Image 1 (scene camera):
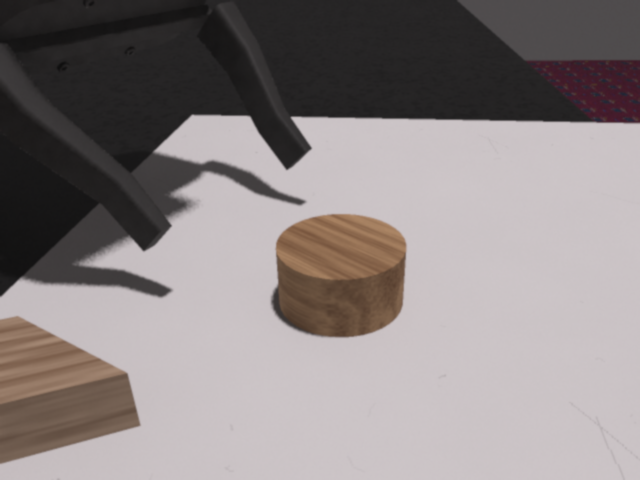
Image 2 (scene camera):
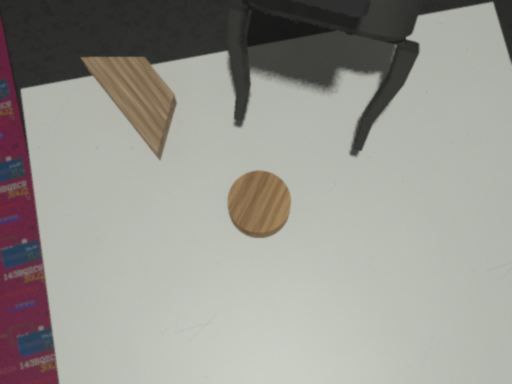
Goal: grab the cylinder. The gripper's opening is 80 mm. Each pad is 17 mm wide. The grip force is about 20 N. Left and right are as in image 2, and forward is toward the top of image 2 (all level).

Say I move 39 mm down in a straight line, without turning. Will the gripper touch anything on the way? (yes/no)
yes
